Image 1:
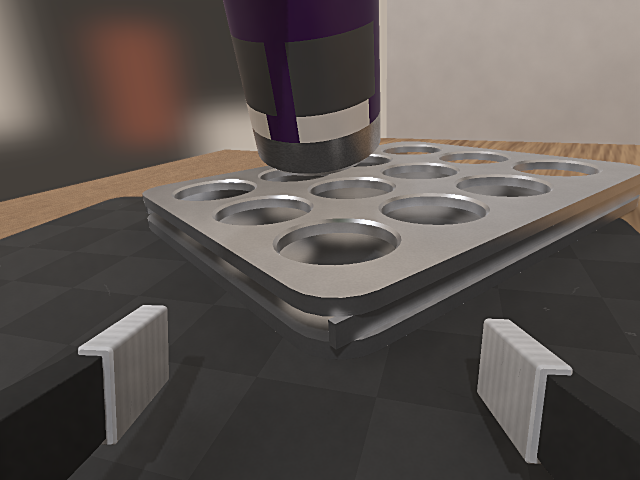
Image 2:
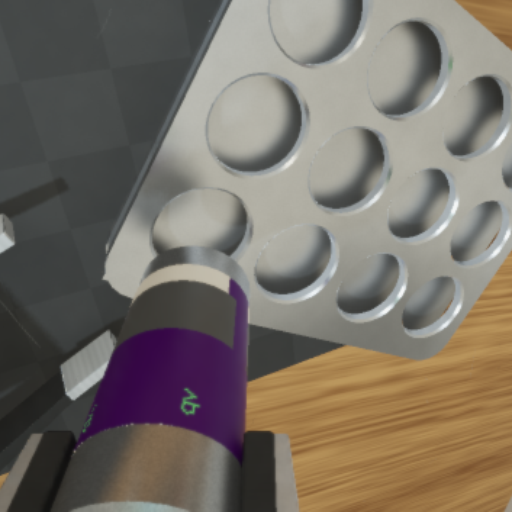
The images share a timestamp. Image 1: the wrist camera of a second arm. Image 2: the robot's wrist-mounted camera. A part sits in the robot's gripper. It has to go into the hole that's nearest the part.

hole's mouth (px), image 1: [336, 238]
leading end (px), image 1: [319, 146]
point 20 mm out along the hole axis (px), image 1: [334, 185]
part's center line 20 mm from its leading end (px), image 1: [311, 83]
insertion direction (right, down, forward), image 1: [0.05, 0.92, 0.38]
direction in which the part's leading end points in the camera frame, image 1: [0.11, 0.75, 0.66]
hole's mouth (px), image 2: [203, 235]
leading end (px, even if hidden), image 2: [196, 285]
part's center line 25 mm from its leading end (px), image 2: [184, 343]
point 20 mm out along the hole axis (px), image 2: [213, 260]
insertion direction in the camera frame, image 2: [-0.32, -0.34, 0.88]
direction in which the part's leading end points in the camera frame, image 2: [0.00, -0.43, 0.90]
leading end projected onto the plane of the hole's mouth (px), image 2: [182, 237]
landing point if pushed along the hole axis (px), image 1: [324, 247]
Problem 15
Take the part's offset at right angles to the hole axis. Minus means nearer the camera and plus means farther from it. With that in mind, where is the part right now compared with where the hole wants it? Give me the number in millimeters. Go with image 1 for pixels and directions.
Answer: -8.3 mm
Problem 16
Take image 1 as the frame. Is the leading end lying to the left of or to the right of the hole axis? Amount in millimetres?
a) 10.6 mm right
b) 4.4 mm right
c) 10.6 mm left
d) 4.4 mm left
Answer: d
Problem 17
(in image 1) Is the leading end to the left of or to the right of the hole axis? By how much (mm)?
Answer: 4.4 mm left
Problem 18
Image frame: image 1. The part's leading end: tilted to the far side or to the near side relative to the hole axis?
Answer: far side
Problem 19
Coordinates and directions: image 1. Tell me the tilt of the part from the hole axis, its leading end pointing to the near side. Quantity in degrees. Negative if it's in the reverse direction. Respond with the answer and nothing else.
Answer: -19.0
